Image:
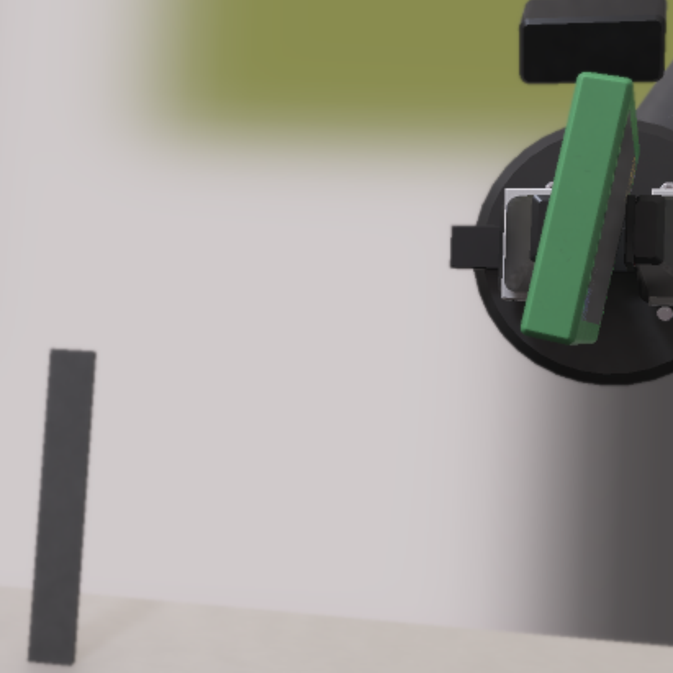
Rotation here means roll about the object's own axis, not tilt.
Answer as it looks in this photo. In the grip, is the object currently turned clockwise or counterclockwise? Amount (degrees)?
10° clockwise
